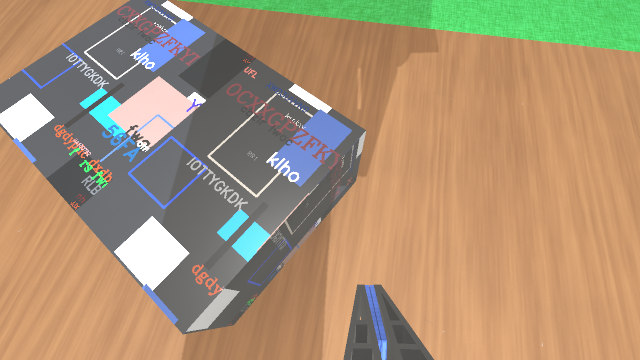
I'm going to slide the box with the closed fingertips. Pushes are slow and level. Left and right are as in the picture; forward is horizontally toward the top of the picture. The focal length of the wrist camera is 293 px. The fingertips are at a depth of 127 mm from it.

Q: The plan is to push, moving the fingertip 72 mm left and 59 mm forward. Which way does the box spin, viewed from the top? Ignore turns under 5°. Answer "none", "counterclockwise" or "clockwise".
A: none

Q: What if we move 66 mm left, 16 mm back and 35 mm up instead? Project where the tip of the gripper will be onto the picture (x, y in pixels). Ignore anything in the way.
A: (170, 347)

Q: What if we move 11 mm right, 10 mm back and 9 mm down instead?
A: (392, 318)
